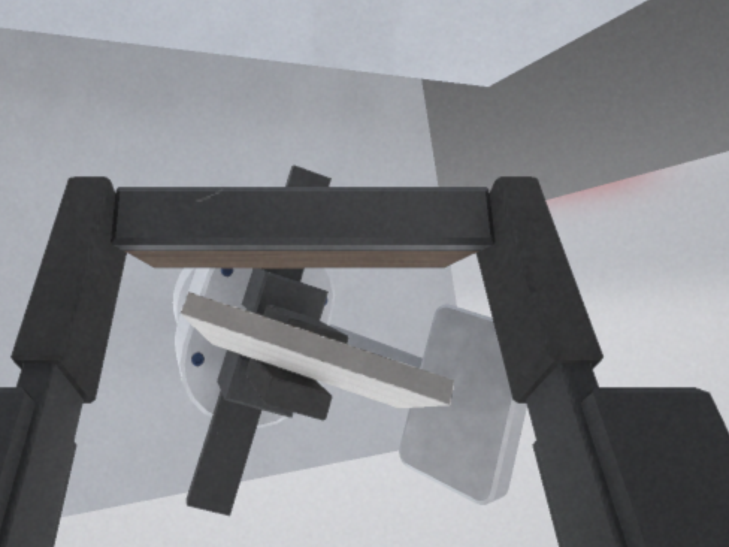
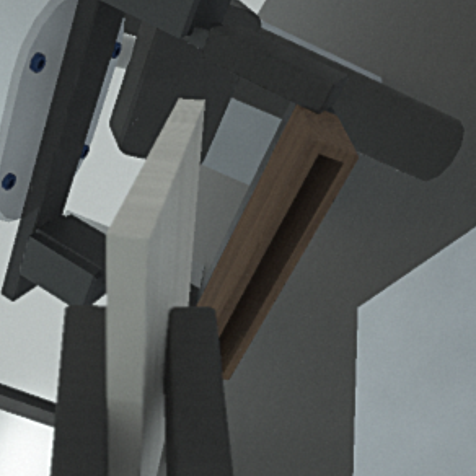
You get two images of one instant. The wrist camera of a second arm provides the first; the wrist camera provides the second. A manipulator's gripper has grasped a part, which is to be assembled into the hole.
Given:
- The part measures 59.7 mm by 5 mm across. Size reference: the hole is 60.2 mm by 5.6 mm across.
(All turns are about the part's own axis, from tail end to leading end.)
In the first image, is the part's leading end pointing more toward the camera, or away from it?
Toward
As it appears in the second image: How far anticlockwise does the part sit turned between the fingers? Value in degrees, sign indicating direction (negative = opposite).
-0.1
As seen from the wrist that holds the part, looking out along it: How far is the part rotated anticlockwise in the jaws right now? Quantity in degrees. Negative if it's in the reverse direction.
-0.1
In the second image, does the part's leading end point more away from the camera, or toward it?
Away
